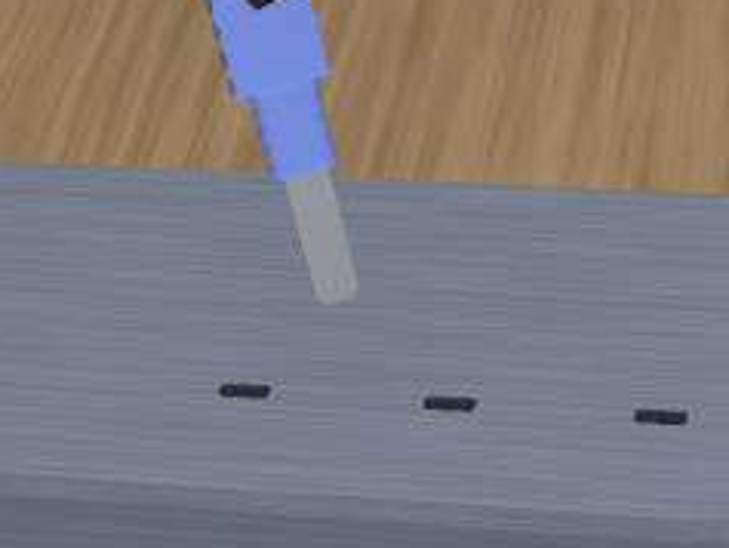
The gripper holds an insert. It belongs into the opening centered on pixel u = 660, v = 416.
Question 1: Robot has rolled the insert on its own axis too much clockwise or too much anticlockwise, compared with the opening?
anticlockwise
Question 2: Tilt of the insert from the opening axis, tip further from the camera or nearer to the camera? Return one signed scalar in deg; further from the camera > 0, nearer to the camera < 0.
-15.1
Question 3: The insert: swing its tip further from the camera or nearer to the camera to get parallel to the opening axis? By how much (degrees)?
15.1° further
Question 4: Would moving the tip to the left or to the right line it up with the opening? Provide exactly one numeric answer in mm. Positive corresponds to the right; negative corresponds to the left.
33.9
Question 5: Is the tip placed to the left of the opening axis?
yes
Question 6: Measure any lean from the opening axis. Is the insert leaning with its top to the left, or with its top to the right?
Top to the left
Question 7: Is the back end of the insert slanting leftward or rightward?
It slants leftward.
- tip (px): [339, 300]
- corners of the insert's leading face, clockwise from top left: [323, 303], [354, 294], [355, 297], [325, 306]
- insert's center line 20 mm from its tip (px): [294, 132]
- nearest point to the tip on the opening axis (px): [650, 276]
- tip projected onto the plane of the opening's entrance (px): [365, 439]
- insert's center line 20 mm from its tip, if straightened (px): [313, 153]
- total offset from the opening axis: 34.0 mm
